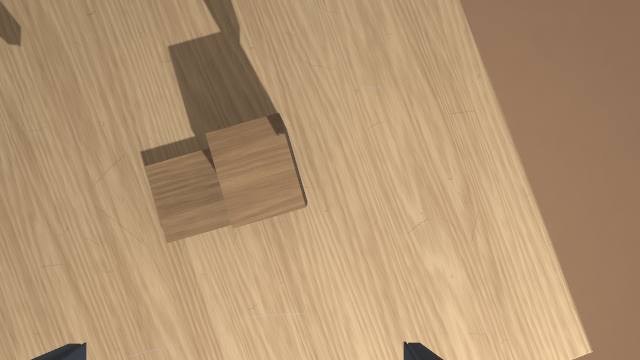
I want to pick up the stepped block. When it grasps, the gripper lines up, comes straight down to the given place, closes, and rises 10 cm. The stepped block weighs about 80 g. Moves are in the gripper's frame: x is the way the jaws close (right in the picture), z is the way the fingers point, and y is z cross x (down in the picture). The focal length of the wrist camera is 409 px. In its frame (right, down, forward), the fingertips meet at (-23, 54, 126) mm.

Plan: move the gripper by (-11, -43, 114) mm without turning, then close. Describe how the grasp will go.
It's held firmly, and lifts cleanly.

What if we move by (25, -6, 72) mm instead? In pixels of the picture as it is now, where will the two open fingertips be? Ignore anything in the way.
(222, 282) and (422, 282)

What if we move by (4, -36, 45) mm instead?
(158, 224) and (390, 225)

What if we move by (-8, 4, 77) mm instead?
(157, 300) and (354, 299)

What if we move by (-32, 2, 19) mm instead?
(24, 340) and (301, 339)

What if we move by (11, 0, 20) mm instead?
(150, 333) and (422, 332)
